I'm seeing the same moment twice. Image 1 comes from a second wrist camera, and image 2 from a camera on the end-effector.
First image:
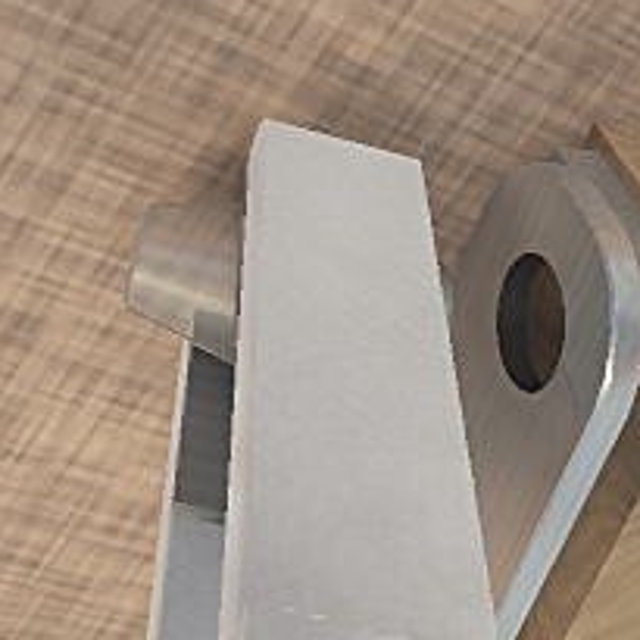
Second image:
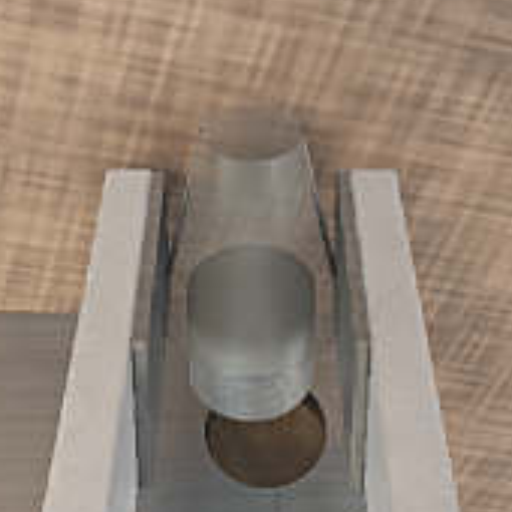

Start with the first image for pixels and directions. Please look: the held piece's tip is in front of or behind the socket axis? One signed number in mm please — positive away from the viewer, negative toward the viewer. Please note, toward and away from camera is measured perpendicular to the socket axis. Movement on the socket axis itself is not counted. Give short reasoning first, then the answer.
The first image: leading end at (429, 328), socket at (529, 321)
The second image: leading end at (251, 375), socket at (265, 429)
Let g be the gap along the axis, d the offset away from the first image's camera, and s the offset downward in the first image
s ≈ 1.6 mm
In the first image it looks 11.3 mm out along the axis: 0.86 g + 0.5 d = 11.3
In the second image it looks -1.7 mm across the axis (right is positive): -0.65 d - 0.76 s = -1.7
Solving: g = 12.7 mm, d = 0.7 mm
Answer: 0.7
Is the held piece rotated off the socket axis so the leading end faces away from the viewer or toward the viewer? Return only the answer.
Toward
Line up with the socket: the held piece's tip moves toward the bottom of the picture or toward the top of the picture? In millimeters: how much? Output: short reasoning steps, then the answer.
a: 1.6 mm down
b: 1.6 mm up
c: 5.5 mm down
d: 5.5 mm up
Leading end at (429, 328), socket at (529, 321)
Gap along the axis ≈ 12.7 mm
Pushed straight in, it lands at (526, 335)
Its miss has a component of 14.5 px toward the bottom of the picture
Scale that way ≈ 8.81 px/mm
Offset = 14.5 / 8.81 = 1.6 mm
Answer: b
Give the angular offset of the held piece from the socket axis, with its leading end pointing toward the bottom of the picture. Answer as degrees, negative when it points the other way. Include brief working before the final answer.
Leading end at (429, 328)
30 mm back along its center line: (180, 265)
If it were straight, that would be at (180, 310)
The difference has a component of 45.5 px toward the top of the picture
At about 9.41 px/mm, that's 45.5 / 9.41 = 4.8 mm
Its back end leans asin(4.8 / 30) = 9° that way, so its leading end points toward the bottom of the picture
Answer: 9
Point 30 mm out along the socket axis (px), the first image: (293, 303)
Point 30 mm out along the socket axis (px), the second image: (262, 282)
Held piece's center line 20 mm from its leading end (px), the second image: (251, 242)
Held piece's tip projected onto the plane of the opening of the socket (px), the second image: (252, 433)
